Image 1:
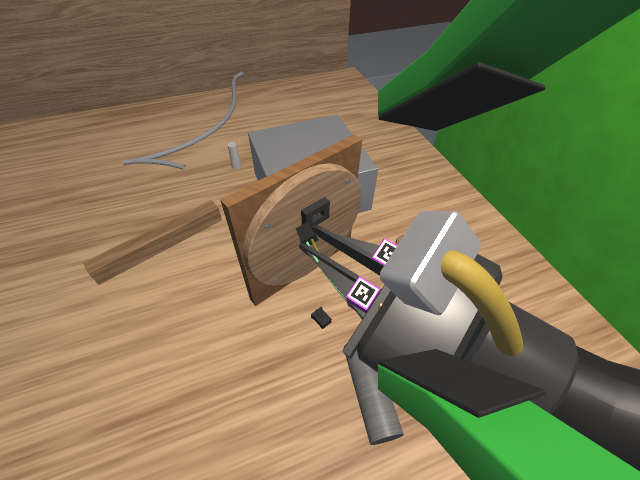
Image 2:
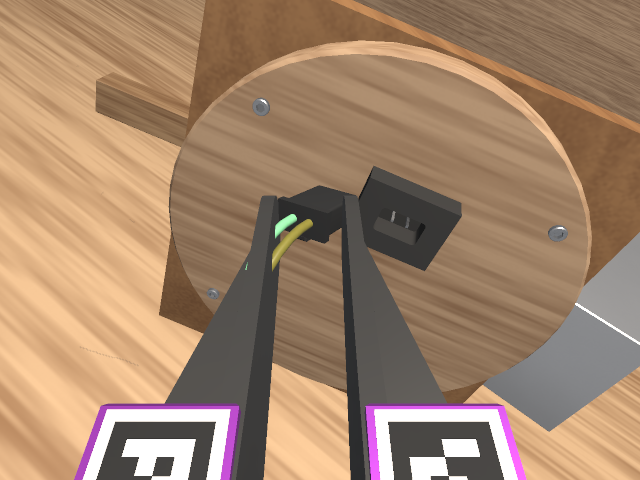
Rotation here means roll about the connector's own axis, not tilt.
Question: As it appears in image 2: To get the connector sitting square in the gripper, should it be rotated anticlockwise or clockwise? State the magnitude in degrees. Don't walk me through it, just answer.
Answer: 6° anticlockwise

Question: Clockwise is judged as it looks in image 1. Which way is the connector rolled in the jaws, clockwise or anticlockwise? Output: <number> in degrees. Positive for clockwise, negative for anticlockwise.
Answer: +6

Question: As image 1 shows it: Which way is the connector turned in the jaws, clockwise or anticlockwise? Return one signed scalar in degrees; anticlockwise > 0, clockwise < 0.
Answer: -6

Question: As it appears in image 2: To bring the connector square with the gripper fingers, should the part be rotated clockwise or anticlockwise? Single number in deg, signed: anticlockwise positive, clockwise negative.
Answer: +6
